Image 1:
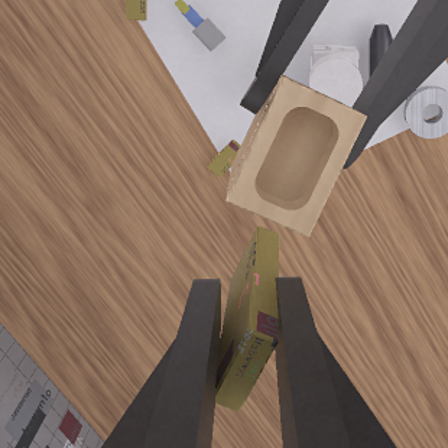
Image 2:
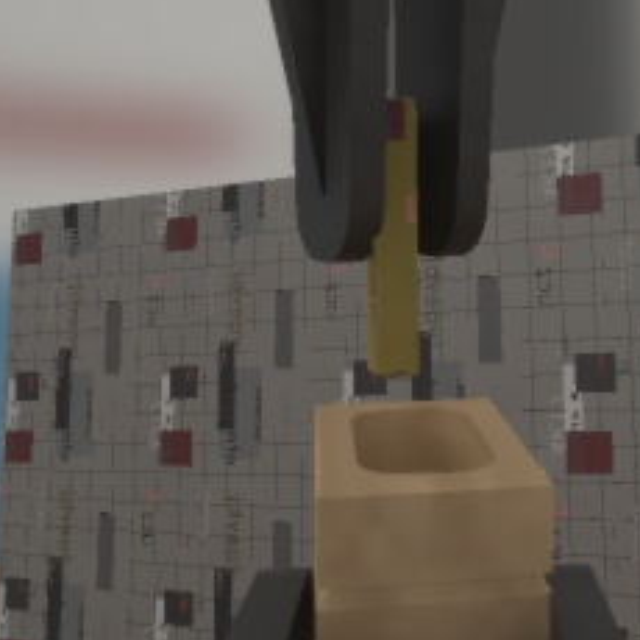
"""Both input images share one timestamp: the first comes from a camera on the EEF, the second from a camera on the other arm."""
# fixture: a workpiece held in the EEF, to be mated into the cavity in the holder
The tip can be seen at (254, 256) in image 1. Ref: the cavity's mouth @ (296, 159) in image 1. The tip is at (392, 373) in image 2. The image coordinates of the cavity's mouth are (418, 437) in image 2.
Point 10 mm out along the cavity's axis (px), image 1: (301, 169)
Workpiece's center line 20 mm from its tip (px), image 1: (249, 316)
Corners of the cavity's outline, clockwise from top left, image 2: (348, 410), (464, 406), (503, 469), (359, 477)
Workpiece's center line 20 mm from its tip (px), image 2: (390, 214)
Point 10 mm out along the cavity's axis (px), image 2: (419, 339)
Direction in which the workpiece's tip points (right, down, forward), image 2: [0.03, 1.00, -0.10]
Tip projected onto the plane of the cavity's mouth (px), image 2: (392, 384)
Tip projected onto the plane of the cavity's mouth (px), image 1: (254, 254)

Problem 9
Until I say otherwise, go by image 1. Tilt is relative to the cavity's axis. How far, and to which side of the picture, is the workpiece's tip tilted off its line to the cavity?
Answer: 5.2° to the right

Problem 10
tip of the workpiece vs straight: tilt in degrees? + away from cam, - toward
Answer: -8.0°

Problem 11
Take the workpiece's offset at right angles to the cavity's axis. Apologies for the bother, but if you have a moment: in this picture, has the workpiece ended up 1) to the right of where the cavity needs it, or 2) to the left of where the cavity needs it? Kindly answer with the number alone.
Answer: 2

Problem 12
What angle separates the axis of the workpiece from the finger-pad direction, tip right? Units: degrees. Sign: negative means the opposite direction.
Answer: 3.7

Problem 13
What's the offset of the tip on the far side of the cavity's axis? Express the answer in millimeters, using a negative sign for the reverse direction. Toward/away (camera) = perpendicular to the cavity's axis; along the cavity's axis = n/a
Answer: 19.7

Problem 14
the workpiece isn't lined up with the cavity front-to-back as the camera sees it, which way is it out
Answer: back, away from the camera

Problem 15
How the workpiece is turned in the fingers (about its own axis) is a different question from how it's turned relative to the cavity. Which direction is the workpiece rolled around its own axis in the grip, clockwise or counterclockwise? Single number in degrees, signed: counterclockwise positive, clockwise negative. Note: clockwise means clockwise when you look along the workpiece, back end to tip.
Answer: -24.2

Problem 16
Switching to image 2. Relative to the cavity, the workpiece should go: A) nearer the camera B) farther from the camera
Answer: A

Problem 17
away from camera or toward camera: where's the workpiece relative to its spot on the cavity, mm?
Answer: away from camera, 23.3 mm

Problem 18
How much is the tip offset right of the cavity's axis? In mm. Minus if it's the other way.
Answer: -2.9

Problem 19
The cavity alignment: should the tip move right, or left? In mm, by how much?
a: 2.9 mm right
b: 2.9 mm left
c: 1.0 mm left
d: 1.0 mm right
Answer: a
